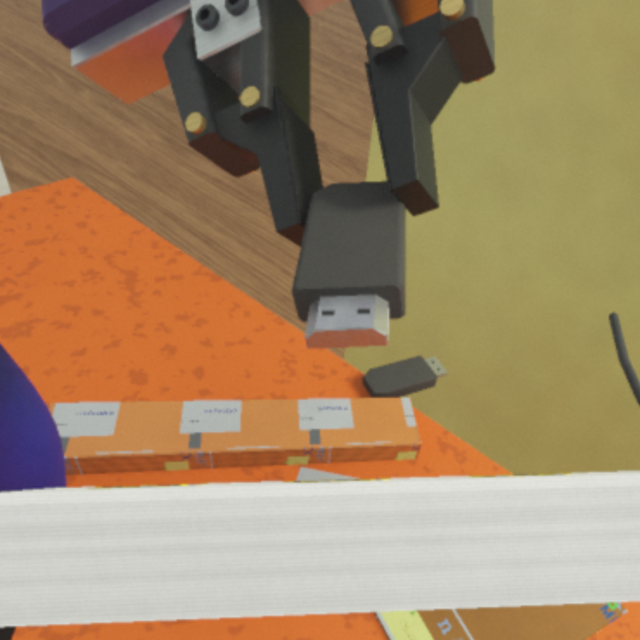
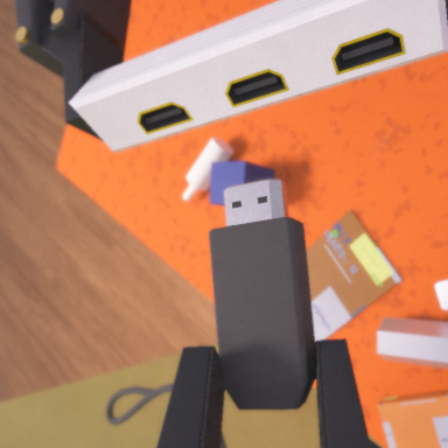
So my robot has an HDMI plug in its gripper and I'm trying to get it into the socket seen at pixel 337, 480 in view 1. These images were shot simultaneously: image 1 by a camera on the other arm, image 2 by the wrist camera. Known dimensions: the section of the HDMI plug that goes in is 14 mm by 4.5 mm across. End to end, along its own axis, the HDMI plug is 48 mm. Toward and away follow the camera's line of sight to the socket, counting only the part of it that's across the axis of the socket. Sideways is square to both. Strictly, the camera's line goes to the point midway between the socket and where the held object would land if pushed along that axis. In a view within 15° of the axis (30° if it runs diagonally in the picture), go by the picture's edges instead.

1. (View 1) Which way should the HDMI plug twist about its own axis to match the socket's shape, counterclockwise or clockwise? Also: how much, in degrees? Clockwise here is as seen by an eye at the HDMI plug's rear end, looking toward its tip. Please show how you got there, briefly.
Across its tip, its midline runs from x=304, y=340 to x=387, y=337
Matched to the socket, that would run from x=304, y=338 to x=387, y=338
So it's rolled about 3° clockwise
=> 3 degrees counterclockwise

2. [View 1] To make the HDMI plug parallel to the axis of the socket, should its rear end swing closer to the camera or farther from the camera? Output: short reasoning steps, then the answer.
If it were straight, the HDMI plug would be seen about 102° from end-on
It's seen about 137° from end-on
Its rear end leans 137 - 102 = 35° farther from the camera, so its tip points closer to the camera
=> Closer

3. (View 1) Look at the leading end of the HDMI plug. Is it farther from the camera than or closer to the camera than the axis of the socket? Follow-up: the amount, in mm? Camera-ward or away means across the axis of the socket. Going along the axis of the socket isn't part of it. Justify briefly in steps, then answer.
View 1: tip at x=346, y=338, socket at x=337, y=480
View 2: tip at x=252, y=185, socket at x=254, y=87
Let g be the gap along the axis, d the offset away from view 1's camera, and s the offset to the right in view 1
s ≈ 1.5 mm
In view 1 it looks 23.7 mm out along the axis: 1.0 g + 0.03 d = 23.7
In view 2 it looks 7.0 mm across the axis (right is positive): 0.81 d - 0.59 s = 7.0
Solving: g = 23.4 mm, d = 9.7 mm
=> 9.7 mm farther

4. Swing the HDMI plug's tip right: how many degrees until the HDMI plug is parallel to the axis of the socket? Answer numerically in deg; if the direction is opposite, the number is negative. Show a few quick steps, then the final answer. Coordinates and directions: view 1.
Tip at x=346, y=338
30 mm back along its center line: x=356, y=238
If it were straight, that would be at x=344, y=172
The difference has a component of 12.7 px right
At about 5.28 px/mm, that's 12.7 / 5.28 = 2.4 mm
Its rear end leans asin(2.4 / 30) = 5° that way, so its tip points left
=> 5
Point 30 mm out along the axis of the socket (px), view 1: x=336, y=283
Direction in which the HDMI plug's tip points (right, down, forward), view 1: [0.03, 0.73, -0.68]
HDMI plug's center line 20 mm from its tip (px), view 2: x=260, y=275
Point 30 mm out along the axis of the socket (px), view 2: x=222, y=168
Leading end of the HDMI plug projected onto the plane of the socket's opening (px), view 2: x=271, y=124
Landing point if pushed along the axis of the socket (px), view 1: x=347, y=478

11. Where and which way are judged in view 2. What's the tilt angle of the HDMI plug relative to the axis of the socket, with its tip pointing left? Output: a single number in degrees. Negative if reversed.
23

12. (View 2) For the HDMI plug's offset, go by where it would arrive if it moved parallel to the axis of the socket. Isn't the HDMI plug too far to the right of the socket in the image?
Yes
